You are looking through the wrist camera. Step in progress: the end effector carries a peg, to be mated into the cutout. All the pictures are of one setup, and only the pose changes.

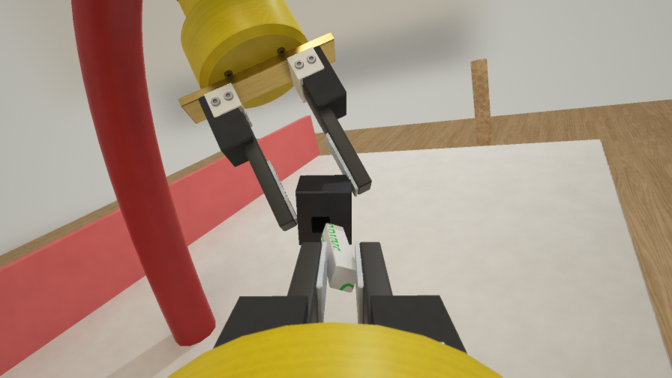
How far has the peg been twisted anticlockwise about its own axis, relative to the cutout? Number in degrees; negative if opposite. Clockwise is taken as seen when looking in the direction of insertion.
-20
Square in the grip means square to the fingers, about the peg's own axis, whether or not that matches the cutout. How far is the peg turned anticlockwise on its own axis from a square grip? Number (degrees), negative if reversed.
-20
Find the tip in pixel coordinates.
(332, 233)
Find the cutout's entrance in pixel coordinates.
(320, 224)
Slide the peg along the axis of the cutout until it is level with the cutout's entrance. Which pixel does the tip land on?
(332, 224)

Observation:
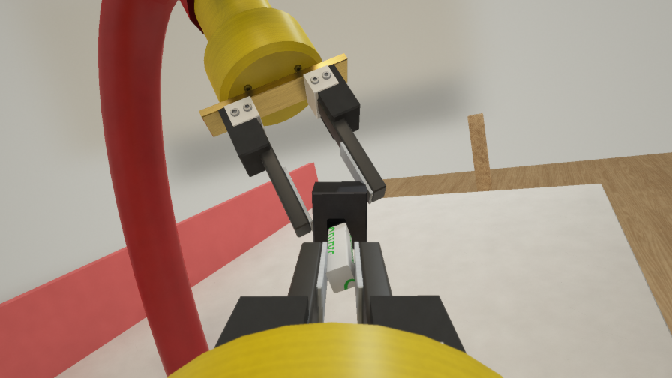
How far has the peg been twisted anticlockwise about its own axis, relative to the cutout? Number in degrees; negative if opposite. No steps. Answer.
20
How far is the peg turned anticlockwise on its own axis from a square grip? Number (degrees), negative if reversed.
20
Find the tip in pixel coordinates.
(340, 233)
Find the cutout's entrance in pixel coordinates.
(336, 227)
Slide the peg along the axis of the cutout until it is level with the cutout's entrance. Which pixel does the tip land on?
(340, 227)

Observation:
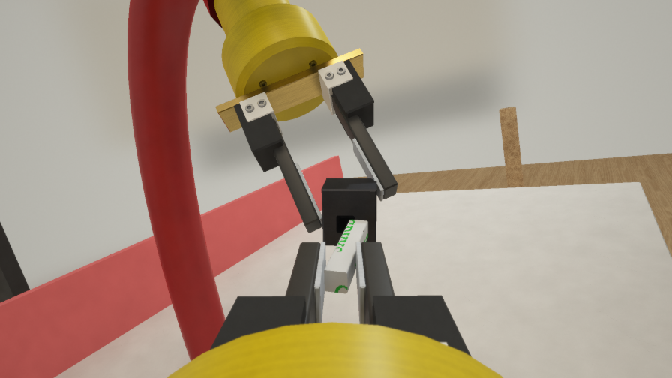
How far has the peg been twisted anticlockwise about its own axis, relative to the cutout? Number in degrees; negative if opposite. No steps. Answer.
0
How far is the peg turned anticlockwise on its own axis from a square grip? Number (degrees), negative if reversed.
0
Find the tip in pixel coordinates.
(358, 228)
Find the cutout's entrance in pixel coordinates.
(345, 224)
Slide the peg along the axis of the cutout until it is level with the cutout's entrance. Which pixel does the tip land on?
(359, 222)

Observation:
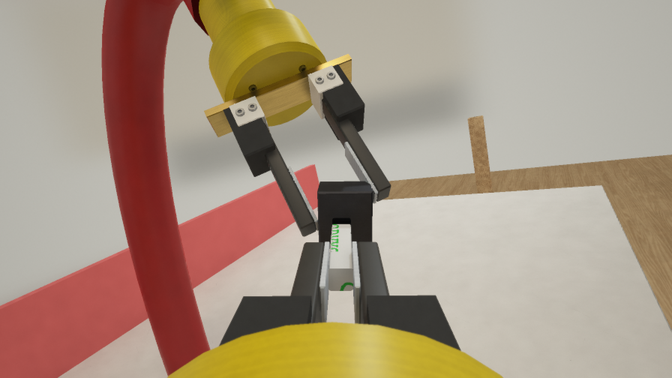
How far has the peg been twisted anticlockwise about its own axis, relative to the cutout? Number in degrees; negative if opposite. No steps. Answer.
0
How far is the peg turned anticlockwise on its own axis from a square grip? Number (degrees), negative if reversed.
0
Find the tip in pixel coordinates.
(341, 232)
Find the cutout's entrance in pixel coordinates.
(341, 226)
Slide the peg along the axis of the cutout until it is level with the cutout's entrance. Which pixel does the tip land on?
(341, 226)

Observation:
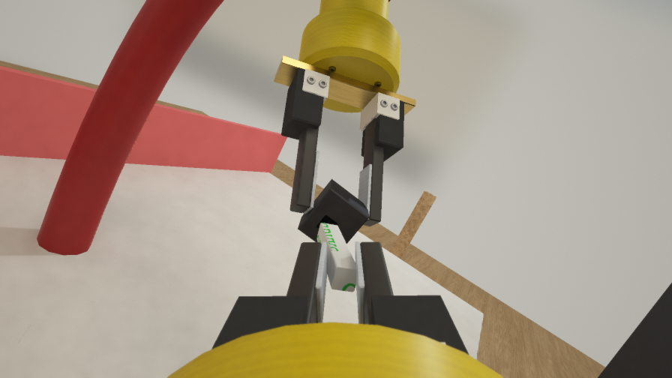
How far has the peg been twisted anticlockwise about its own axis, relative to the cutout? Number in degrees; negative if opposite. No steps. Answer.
24
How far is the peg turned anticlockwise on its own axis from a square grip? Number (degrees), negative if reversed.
-15
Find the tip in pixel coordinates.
(327, 232)
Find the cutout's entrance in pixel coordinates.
(327, 225)
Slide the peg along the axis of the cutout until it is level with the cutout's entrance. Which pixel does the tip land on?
(329, 214)

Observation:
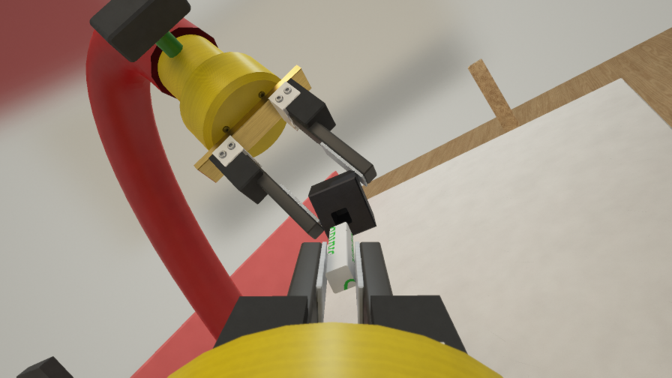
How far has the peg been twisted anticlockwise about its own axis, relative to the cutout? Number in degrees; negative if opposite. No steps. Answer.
0
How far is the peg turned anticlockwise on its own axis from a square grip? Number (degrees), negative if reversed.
22
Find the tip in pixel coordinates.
(341, 233)
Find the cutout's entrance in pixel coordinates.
(341, 217)
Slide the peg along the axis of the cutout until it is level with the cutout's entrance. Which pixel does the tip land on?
(341, 217)

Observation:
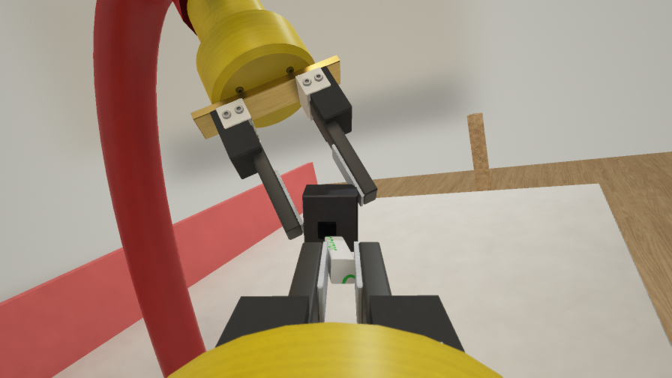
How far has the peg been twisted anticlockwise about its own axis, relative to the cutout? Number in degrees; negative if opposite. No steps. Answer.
-3
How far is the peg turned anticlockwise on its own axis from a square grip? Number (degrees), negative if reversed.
-3
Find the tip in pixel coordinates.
(333, 245)
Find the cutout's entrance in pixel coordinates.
(327, 230)
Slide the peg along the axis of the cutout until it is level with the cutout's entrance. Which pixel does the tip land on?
(334, 238)

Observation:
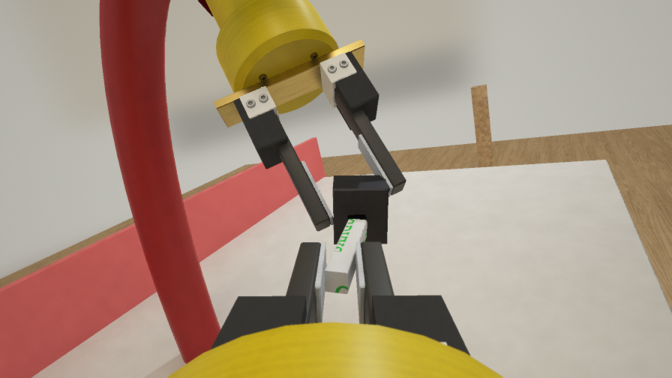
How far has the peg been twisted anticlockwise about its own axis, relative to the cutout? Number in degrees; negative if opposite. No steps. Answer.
0
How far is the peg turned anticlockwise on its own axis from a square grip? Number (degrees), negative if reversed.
0
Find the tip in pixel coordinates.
(357, 227)
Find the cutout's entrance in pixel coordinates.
(356, 223)
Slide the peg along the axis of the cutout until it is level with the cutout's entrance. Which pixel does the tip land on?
(356, 220)
